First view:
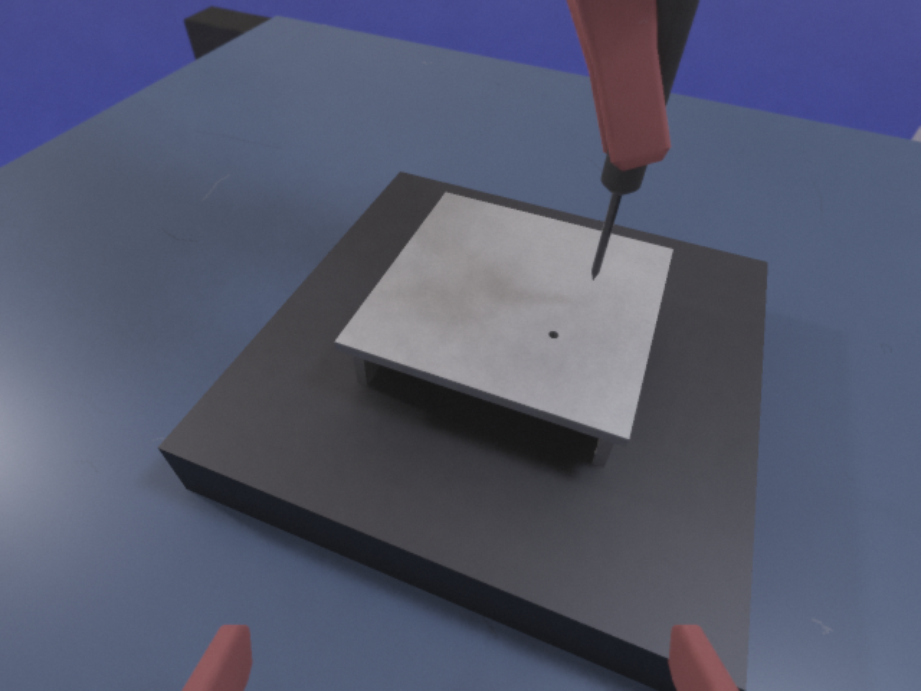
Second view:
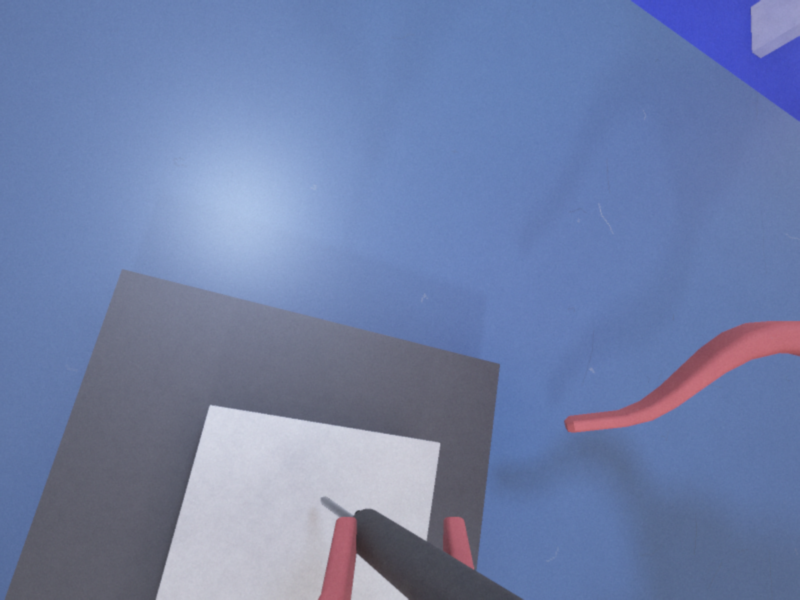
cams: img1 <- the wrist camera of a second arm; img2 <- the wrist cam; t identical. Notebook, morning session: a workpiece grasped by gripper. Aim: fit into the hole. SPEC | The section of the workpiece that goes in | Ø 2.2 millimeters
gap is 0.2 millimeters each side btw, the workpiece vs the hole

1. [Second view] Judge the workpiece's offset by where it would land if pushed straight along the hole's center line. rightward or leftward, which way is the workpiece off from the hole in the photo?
leftward

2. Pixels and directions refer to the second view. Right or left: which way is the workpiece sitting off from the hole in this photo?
left

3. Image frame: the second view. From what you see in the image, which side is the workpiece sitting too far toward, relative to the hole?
The left

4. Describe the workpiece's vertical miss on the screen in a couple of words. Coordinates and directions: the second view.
Too far up

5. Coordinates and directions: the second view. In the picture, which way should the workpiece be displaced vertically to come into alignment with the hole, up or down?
Down

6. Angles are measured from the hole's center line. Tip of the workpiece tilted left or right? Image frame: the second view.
Left

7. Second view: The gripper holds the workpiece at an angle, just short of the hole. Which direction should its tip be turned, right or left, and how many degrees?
Right, 4 degrees

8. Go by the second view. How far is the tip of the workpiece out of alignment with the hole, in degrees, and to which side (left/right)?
4 degrees, left
